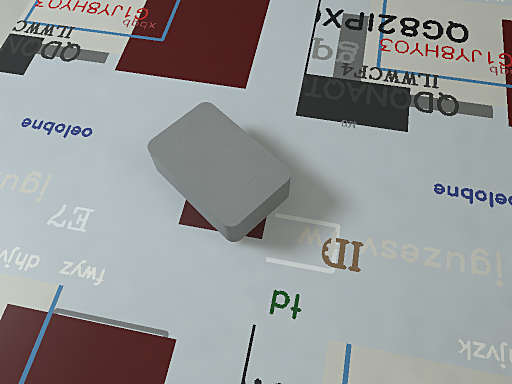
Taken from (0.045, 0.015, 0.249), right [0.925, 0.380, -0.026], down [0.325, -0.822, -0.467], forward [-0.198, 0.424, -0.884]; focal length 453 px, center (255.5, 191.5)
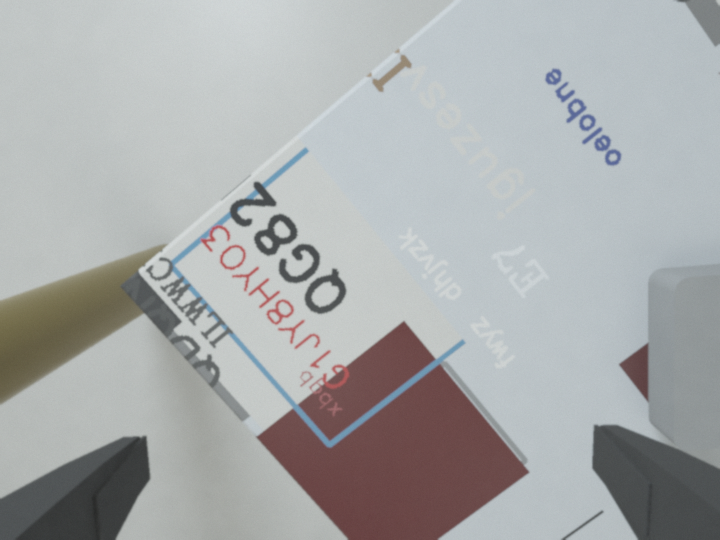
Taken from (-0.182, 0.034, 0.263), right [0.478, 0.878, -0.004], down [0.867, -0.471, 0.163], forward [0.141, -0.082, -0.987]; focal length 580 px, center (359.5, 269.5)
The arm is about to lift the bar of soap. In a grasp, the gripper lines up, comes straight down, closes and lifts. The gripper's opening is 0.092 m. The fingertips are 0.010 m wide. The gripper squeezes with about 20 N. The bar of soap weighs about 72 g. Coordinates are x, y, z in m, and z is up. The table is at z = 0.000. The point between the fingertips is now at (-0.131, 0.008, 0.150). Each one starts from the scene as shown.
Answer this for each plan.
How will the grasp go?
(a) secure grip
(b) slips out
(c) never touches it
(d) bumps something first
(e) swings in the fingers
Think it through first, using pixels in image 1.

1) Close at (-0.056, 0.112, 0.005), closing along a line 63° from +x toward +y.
Open fingertips: (110, 241) and (232, 152)
Their height above the table: 0.005 m
Way in: a finger hits the bar of soap at (225, 131).
Answer: d

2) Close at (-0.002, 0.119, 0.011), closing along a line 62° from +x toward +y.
Open fingertips: (194, 259) and (316, 166)
Their height above the table: 0.011 m
Way in: clear.
The fingers overlap it by 0.012 m from their tips.
Width at the pads: 0.049 m
Once gripped, the pads press on it about 5° from head-on.
Weight: about 72 g
Center of mass: (219, 169), 0.037 m horizontally from the middle of where it's gripped
The pads can hold that.
Answer: a

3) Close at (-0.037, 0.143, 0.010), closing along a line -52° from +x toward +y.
Open fingertips: (206, 103) and (240, 225)
Their height above the table: 0.010 m
Way in: a finger hits the bar of soap at (247, 214).
Answer: d
